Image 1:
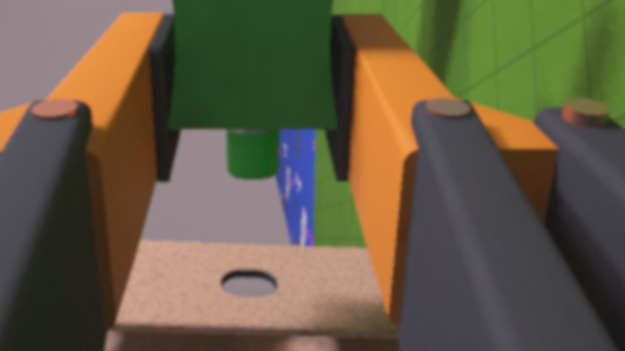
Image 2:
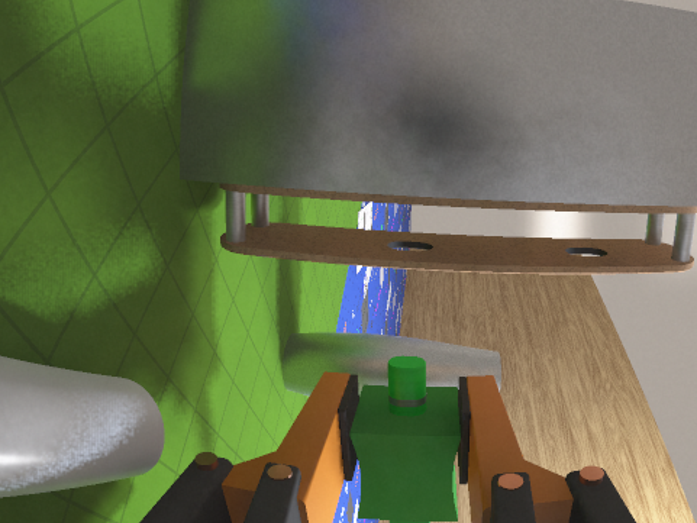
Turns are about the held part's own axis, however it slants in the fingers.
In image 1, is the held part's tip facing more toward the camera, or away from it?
Away
